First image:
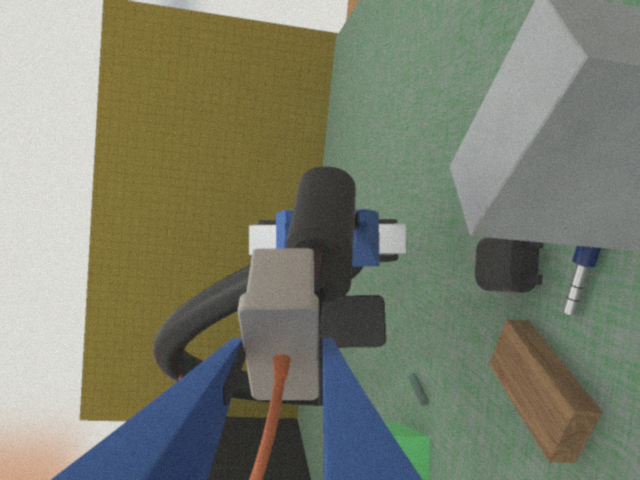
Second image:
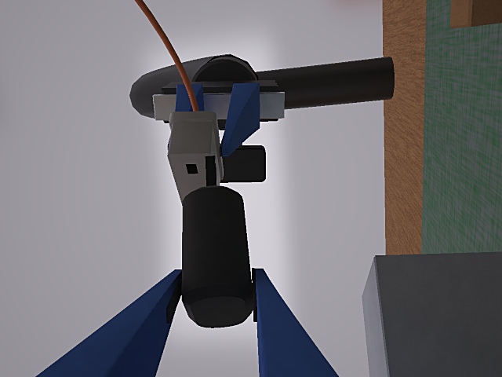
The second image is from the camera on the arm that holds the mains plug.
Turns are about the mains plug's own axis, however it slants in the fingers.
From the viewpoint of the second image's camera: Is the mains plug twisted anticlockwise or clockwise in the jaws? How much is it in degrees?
0°
